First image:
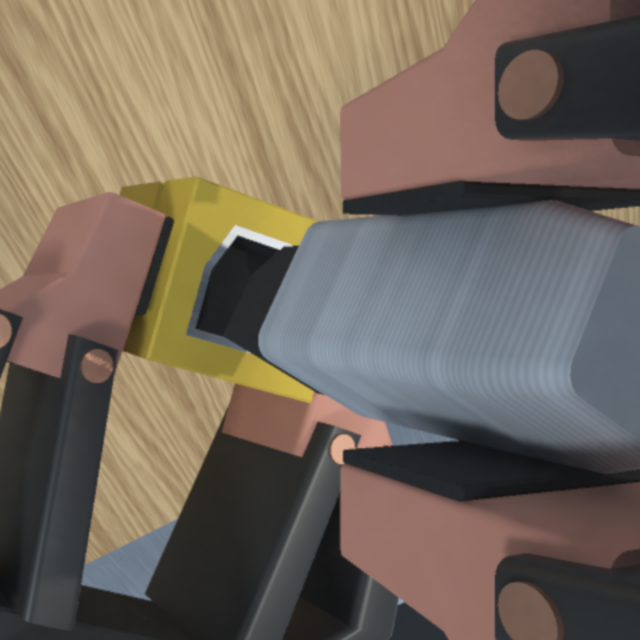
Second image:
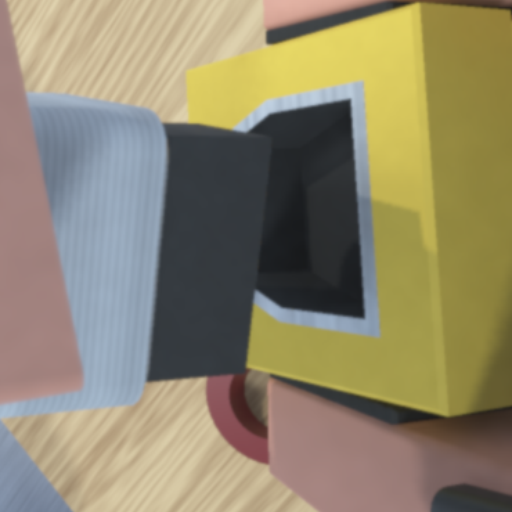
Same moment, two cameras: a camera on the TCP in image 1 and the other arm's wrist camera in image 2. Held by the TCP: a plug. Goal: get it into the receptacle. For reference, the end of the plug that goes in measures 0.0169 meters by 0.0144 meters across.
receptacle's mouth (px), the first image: (257, 294)
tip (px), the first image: (292, 316)
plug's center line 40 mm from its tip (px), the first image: (610, 343)
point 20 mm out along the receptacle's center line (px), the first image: (353, 307)
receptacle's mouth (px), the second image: (288, 209)
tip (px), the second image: (200, 232)
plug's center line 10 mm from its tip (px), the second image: (83, 236)
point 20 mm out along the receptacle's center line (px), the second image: (83, 217)
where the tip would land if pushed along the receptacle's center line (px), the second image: (311, 227)
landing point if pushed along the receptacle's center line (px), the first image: (244, 308)

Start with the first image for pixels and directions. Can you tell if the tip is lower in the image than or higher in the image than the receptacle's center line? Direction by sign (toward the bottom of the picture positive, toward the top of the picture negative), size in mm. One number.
2.2

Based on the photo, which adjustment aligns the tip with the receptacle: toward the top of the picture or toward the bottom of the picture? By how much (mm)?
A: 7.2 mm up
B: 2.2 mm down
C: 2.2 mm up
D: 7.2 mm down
C

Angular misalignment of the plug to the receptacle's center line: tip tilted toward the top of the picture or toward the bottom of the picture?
down

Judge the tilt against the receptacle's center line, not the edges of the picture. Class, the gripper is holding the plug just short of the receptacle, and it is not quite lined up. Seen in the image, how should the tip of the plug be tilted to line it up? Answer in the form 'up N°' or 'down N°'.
up 3°

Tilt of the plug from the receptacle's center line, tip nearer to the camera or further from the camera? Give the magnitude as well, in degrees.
nearer, 1 deg

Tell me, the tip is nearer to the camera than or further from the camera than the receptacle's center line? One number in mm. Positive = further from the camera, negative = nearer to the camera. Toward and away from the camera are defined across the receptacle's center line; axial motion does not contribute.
-1.8

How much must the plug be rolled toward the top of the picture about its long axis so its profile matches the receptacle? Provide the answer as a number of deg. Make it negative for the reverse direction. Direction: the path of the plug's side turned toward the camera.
-13

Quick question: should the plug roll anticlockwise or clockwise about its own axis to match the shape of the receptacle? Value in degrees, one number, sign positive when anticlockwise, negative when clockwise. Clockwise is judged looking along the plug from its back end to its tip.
13

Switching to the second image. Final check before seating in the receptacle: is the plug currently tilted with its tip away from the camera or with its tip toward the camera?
It is tilted with its tip 3° toward the camera.
